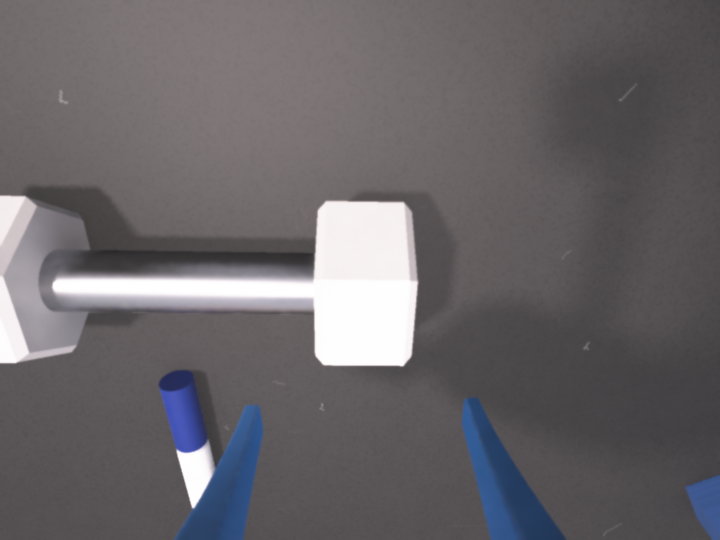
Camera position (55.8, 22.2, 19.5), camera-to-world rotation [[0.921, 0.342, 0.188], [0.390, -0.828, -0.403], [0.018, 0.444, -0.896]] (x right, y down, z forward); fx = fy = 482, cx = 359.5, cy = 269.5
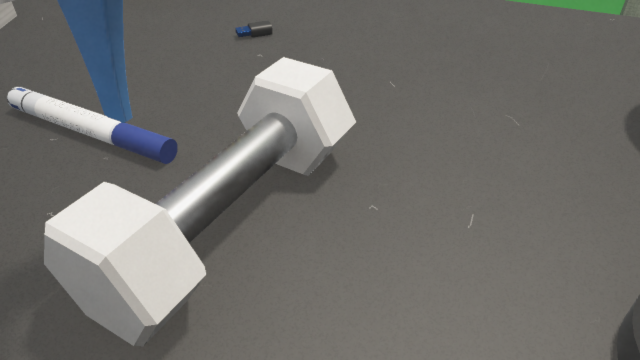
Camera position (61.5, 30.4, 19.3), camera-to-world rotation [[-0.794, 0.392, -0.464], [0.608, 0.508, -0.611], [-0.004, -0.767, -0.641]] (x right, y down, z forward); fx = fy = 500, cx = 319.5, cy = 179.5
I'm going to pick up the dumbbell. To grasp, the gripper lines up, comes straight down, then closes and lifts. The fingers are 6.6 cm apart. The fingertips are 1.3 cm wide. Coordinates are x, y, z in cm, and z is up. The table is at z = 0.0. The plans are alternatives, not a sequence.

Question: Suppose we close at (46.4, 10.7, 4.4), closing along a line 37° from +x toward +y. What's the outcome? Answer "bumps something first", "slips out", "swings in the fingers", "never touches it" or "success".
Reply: slips out

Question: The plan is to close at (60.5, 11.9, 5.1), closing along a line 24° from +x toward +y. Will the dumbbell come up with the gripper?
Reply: No
